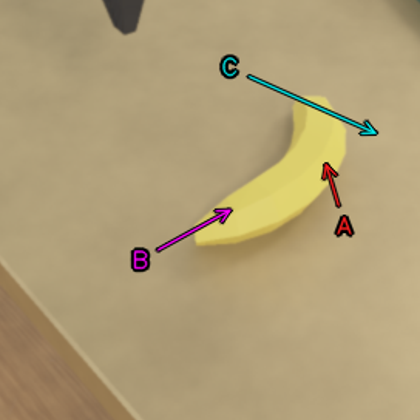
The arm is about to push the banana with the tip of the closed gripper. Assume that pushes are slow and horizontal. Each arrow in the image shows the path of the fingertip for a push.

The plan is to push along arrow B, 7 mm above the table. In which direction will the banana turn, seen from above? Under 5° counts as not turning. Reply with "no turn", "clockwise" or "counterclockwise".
no turn
